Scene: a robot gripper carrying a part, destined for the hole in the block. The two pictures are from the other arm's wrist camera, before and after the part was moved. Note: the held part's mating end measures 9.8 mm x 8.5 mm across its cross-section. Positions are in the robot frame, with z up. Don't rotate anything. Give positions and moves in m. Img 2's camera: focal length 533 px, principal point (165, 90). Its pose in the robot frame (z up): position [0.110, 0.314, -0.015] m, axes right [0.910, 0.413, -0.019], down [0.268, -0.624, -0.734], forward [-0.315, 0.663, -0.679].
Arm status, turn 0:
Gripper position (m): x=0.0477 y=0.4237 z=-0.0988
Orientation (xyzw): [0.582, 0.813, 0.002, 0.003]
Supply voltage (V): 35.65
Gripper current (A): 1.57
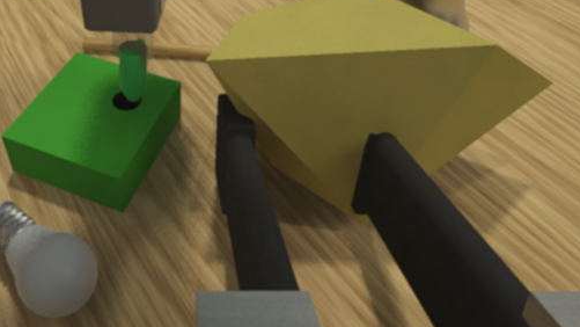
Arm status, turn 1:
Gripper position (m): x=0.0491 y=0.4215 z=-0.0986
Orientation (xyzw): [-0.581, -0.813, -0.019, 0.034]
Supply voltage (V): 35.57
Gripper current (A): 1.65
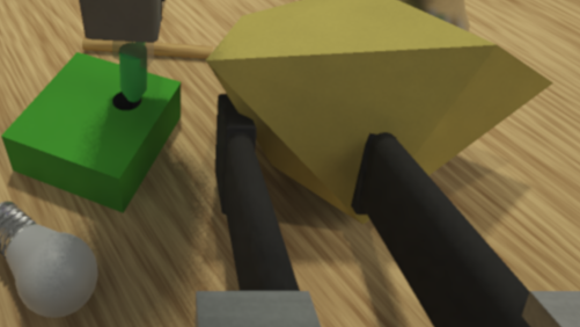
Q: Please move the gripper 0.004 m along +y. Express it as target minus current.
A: x=0.0000 y=0.0040 z=0.0000
